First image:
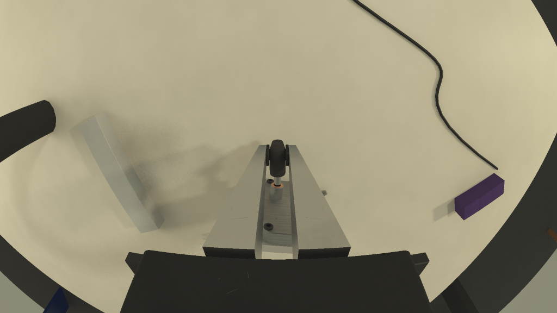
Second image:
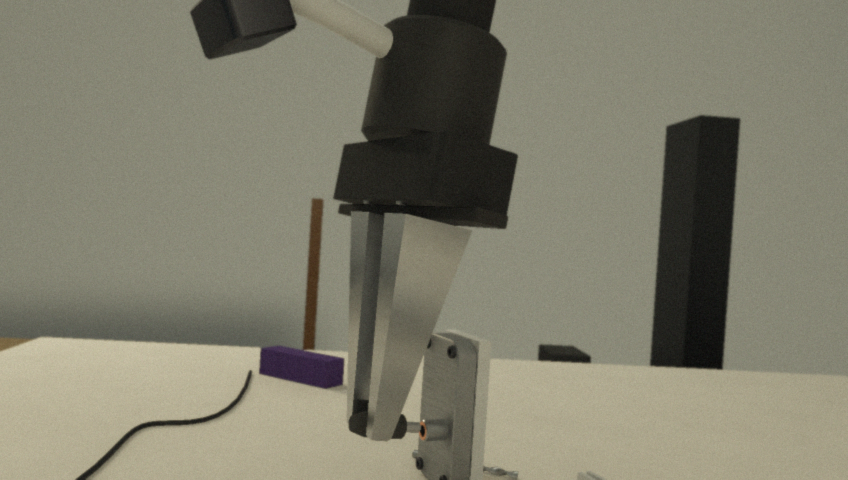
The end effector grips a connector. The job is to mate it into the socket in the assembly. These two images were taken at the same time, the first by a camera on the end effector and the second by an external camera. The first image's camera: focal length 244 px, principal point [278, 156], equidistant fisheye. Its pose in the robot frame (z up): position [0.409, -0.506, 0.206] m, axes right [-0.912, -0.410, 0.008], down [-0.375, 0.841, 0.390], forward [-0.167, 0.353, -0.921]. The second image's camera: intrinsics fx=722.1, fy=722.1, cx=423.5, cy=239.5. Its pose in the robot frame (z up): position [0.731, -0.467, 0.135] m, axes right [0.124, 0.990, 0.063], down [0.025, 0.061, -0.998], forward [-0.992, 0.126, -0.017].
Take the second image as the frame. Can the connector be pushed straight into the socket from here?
Not yet. Swing the connector's rear end 6° down in the image and 8° away from the camera, pivoting on its tip. Move the connector 1.7 mm down in the image. Then slide it straight in.
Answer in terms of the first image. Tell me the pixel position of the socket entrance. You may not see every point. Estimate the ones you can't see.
[277, 184]
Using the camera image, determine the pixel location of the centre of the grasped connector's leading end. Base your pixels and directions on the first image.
[277, 183]
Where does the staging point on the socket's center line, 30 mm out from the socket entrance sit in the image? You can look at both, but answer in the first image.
[281, 151]
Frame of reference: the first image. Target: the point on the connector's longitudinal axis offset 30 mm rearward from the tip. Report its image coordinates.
[277, 151]
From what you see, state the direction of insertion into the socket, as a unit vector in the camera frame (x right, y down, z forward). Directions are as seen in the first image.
[-0.11, 0.92, 0.39]
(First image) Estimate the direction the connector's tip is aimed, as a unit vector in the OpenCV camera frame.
[0.00, 0.85, 0.52]
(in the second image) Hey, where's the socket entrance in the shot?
[422, 430]
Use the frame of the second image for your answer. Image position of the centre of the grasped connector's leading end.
[419, 427]
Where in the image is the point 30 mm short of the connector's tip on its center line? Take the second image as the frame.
[367, 424]
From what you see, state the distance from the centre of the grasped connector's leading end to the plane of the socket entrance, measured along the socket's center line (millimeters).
2.0 mm
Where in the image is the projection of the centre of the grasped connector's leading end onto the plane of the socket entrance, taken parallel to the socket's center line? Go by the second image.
[422, 427]
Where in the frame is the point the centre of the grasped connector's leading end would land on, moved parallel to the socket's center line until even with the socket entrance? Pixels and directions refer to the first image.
[277, 186]
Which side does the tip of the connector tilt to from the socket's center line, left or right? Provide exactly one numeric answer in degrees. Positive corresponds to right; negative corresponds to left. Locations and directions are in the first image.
6
